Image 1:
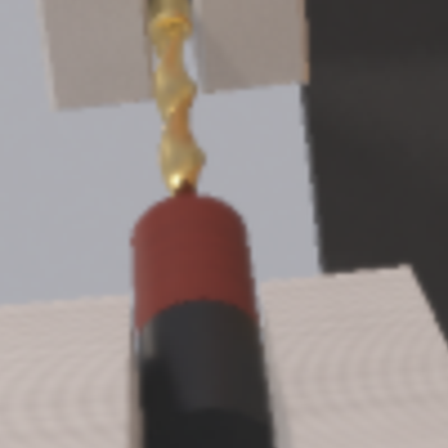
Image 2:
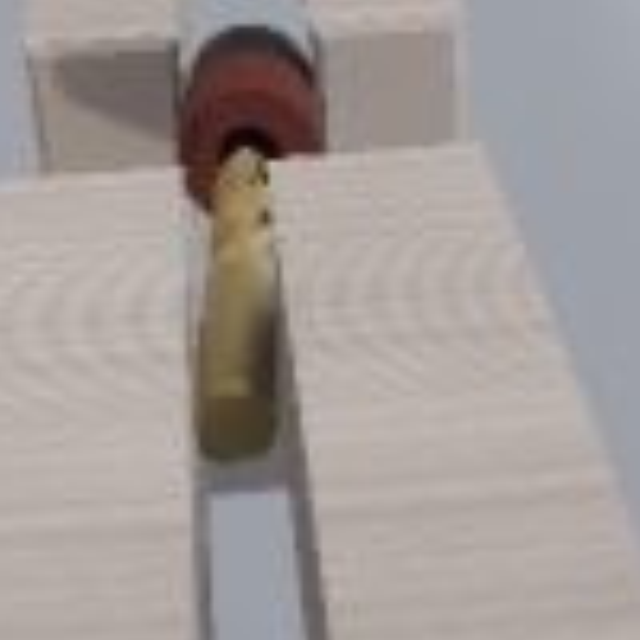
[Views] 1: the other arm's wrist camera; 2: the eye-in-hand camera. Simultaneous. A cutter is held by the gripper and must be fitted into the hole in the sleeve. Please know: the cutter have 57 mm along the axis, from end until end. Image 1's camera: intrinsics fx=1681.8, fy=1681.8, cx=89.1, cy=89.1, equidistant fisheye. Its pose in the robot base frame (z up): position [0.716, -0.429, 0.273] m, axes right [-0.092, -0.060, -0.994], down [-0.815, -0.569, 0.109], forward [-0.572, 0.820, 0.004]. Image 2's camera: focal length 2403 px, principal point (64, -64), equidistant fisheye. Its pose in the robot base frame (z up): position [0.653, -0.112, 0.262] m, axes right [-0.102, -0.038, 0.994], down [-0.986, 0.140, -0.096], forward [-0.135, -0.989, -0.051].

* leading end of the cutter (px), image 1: (186, 198)
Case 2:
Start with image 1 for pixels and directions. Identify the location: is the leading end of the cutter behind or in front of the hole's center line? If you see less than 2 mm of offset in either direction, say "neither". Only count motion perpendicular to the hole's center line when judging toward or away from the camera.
neither
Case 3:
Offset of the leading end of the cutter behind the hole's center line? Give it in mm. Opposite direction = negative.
0.0
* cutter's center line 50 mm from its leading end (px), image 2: (236, 387)
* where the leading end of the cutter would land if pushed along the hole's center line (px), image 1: (190, 239)
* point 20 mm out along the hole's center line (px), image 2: (246, 222)
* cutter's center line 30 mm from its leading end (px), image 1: (171, 37)
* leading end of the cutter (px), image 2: (246, 178)
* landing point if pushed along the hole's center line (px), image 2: (247, 159)
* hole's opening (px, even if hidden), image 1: (189, 239)
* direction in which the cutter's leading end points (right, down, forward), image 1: [0.01, 0.57, -0.82]
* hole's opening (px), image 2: (248, 158)
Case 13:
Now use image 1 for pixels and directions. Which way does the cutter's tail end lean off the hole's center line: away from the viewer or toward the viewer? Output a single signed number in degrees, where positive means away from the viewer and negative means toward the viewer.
0.0
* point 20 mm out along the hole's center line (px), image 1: (177, 120)
